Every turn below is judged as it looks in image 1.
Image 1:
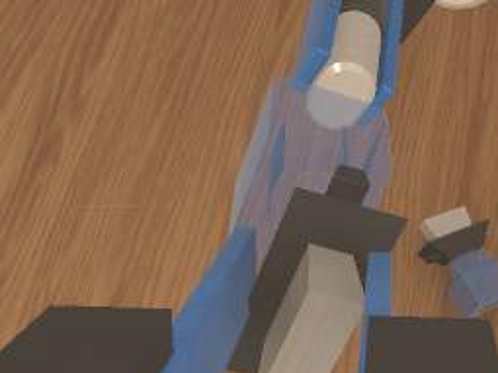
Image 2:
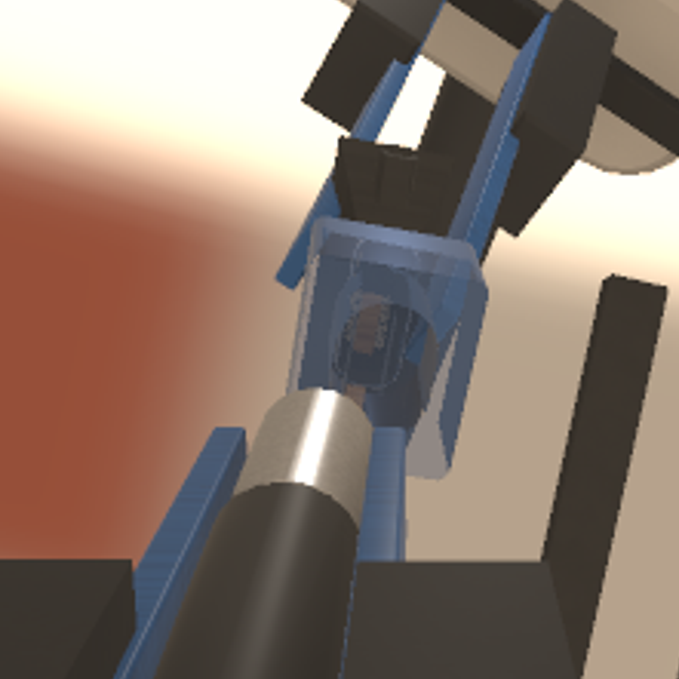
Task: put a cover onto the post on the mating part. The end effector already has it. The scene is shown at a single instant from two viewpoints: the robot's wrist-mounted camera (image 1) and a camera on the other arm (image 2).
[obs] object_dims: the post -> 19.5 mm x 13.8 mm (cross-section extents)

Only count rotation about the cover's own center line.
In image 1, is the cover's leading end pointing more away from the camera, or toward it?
Away
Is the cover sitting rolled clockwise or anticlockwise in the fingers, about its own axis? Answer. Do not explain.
Clockwise
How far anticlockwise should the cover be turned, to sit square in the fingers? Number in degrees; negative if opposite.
+21
